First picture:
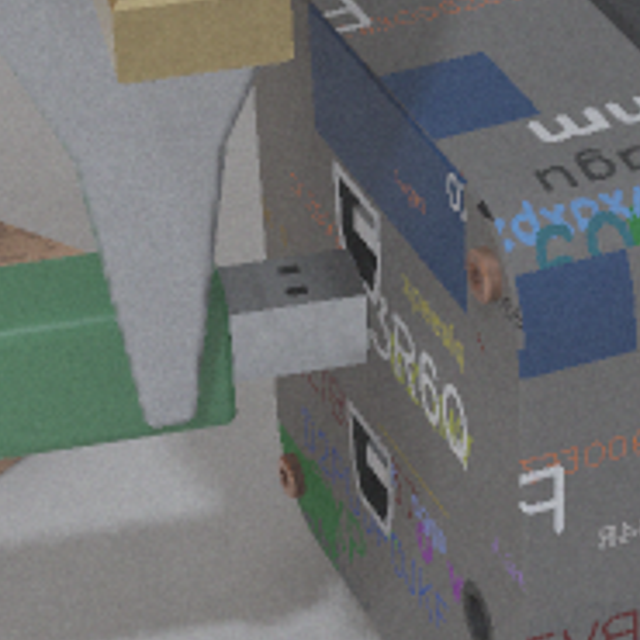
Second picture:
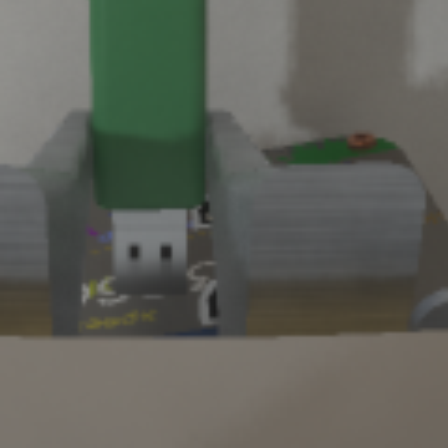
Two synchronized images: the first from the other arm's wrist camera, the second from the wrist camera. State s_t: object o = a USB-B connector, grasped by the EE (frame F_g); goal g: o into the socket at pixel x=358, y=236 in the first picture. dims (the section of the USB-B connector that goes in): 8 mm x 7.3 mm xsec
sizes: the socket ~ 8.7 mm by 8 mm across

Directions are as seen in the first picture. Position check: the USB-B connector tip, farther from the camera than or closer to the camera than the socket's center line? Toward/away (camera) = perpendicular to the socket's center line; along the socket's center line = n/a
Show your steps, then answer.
The first picture: tip at [361, 308], socket at [358, 236]
The second picture: tip at [150, 280], socket at [244, 296]
Let g be the gap along the axis, d the offset away from the first picture's camera, and s the offset downward in the first picture
s ≈ 5.9 mm
In the first picture it looks 1.2 mm out along the axis: 0.96 g + 0.29 d = 1.2
In the second picture it looks -10.4 mm across the axis (right is positive): 0.85 d - 0.53 s = -10.4
Solving: g = 3.8 mm, d = -8.6 mm
Answer: Closer
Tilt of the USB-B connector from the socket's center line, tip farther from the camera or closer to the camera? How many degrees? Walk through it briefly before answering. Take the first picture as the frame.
If it were straight, the USB-B connector would be seen about 73° from end-on
It's seen about 82° from end-on
Its back end leans 82 - 73 = 9° farther from the camera, so its tip points closer to the camera
Answer: 9° closer
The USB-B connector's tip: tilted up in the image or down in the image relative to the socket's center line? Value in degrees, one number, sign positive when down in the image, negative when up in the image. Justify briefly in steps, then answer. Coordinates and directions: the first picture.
Tip at [361, 308]
20 mm back along its center line: [127, 343]
If it were straight, that would be at [137, 364]
The difference has a component of 22.2 px up in the image
At about 12.03 px/mm, that's 22.2 / 12.03 = 1.8 mm
Its back end leans asin(1.8 / 20) = 5° that way, so its tip points down in the image
Answer: 5
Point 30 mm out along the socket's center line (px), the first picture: [30, 317]
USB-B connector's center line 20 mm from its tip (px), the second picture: [149, 118]
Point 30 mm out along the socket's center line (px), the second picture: [203, 52]
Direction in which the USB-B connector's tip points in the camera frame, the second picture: [0.01, 0.96, 0.27]
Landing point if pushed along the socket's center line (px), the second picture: [156, 308]
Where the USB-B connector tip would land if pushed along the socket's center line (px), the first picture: [403, 297]
